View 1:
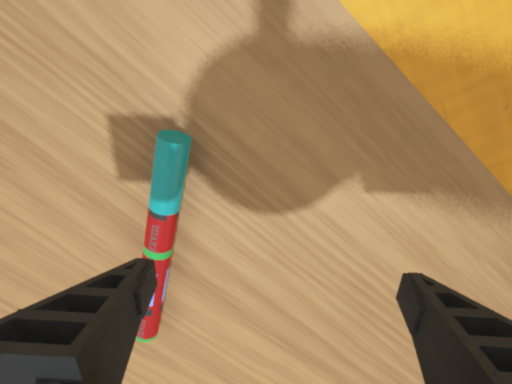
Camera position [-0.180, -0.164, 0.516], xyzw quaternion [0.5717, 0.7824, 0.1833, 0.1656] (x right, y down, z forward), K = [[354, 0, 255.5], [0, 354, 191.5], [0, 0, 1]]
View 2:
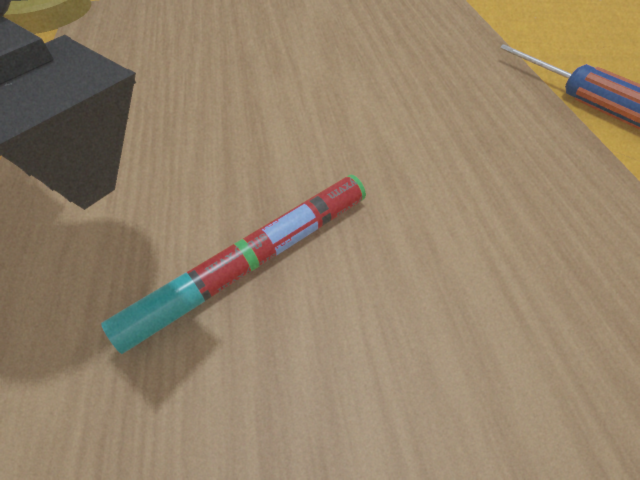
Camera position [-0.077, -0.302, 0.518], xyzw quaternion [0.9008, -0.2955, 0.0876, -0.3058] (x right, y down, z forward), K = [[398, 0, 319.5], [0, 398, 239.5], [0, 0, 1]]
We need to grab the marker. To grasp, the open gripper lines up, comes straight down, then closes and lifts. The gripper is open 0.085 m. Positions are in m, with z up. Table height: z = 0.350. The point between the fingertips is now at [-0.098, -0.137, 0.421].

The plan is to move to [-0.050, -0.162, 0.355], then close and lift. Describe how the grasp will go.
It's held firmly, and lifts cleanly.
